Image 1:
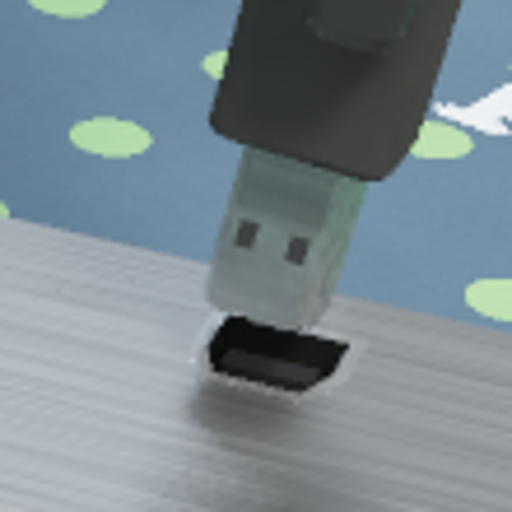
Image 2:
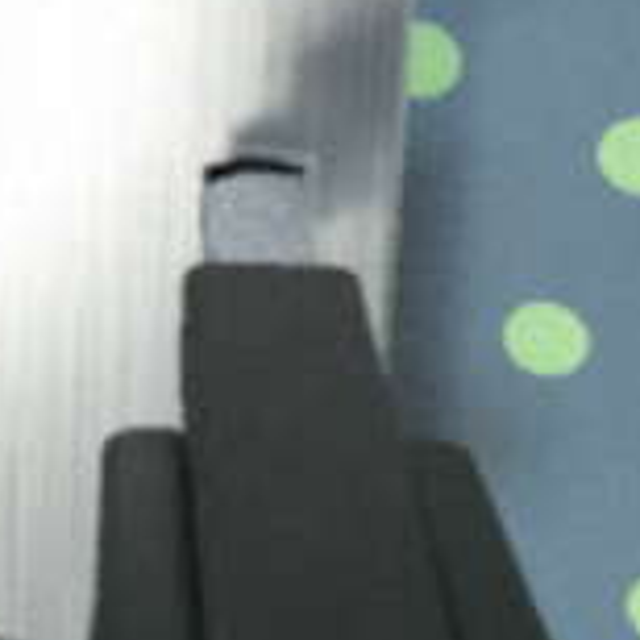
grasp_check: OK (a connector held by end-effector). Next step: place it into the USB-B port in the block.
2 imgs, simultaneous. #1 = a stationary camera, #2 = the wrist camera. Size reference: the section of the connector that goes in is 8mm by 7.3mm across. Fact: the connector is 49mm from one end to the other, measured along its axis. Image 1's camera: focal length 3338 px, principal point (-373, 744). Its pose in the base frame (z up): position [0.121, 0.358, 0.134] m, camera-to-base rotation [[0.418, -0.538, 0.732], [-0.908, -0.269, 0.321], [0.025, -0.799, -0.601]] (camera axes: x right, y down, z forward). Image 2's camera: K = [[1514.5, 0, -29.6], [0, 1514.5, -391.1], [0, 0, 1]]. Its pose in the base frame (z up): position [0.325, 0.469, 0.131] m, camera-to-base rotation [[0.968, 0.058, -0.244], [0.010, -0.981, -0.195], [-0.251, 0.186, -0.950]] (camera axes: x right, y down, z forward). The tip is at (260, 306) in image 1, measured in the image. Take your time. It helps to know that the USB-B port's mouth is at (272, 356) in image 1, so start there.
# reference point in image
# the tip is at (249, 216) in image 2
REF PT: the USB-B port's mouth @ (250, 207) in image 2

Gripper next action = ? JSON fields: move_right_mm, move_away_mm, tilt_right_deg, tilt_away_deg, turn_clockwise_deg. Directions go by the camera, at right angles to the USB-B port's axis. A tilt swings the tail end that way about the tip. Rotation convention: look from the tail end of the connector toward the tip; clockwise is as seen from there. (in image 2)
{"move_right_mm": 0.0, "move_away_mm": 1.3, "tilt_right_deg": -11, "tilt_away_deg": -5, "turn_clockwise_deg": 1}
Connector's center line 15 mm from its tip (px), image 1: (324, 95)
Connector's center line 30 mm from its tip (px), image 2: (304, 557)
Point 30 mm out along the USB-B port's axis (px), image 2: (214, 481)
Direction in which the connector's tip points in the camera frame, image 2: [0.07, -0.28, 0.96]
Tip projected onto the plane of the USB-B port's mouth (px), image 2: (252, 192)
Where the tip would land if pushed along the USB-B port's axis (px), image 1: (253, 351)
